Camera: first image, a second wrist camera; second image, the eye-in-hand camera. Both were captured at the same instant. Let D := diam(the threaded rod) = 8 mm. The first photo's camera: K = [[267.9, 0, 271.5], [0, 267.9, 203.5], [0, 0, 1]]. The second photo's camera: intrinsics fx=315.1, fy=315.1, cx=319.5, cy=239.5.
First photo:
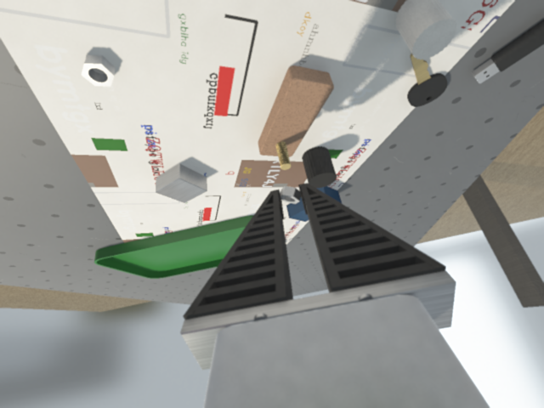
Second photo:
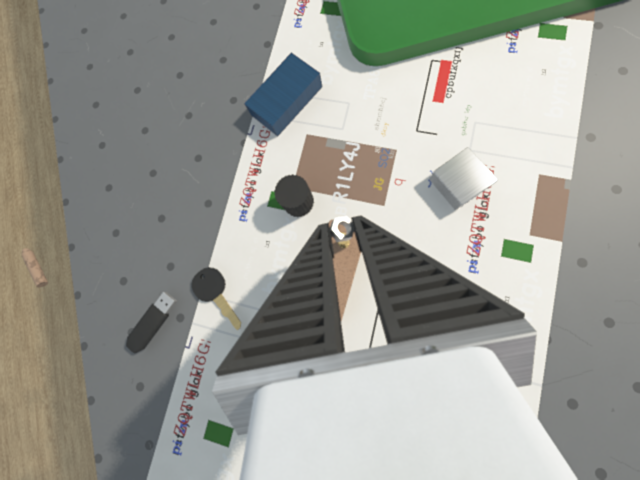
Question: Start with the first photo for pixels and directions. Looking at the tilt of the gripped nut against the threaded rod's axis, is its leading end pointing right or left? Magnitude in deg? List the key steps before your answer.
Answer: Leading end at (291, 190)
10 mm back along its center line: (288, 203)
If it were straight, that would be at (294, 203)
The difference has a component of 6.3 px left
At about 1.47 px/mm, that's 6.3 / 1.47 = 4.3 mm
Its rear end leans asin(4.3 / 10) = 25° that way, so its leading end points right
So: Right, 25°
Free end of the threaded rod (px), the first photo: (285, 167)
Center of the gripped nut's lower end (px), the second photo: (339, 231)
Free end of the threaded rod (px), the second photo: (342, 238)
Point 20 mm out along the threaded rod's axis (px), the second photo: (340, 232)
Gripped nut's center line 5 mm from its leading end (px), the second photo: (342, 228)
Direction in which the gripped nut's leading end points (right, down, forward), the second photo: [-0.29, 0.28, 0.91]
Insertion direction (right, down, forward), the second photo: [0.12, 0.16, 0.98]
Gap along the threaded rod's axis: 19.1 mm
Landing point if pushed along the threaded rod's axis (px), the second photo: (341, 236)
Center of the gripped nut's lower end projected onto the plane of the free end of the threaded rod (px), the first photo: (286, 167)
